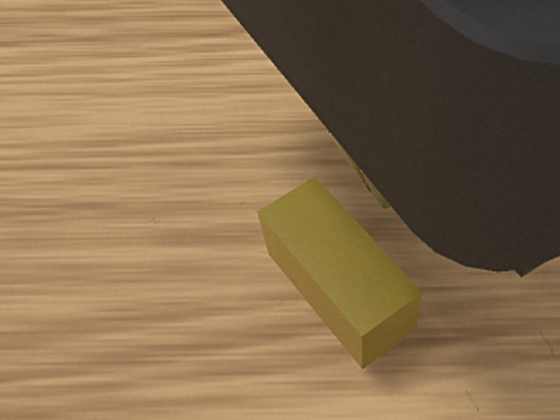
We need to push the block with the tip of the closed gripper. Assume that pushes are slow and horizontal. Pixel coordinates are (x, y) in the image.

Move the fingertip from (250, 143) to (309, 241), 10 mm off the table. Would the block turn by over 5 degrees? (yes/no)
no
